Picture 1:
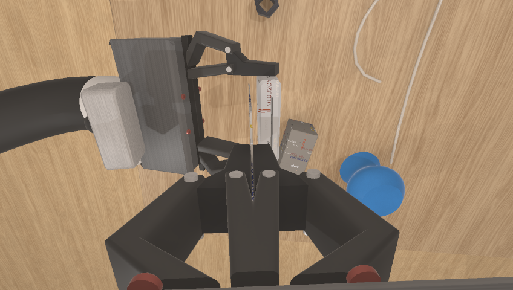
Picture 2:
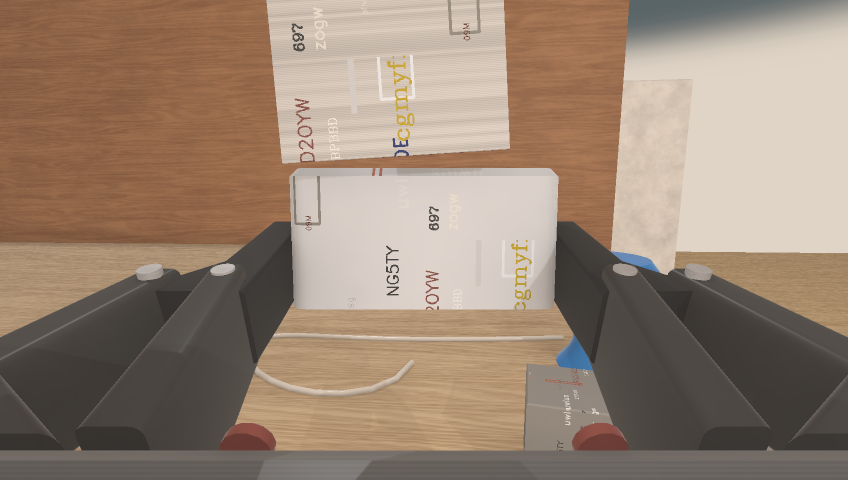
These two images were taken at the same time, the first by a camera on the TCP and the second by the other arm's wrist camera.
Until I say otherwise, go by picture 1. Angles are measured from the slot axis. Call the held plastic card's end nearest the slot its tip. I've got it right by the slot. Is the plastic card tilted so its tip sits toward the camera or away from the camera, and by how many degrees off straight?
Tip away from the camera, 4°

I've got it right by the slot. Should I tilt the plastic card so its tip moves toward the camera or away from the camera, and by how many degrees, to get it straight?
Tip toward the camera, 4°

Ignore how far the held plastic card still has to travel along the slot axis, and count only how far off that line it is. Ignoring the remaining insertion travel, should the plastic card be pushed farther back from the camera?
Yes.

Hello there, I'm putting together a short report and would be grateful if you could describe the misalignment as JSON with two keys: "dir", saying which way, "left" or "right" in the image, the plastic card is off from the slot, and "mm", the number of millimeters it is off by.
{"dir": "left", "mm": 16.0}

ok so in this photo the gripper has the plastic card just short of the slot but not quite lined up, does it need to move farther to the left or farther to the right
farther to the right
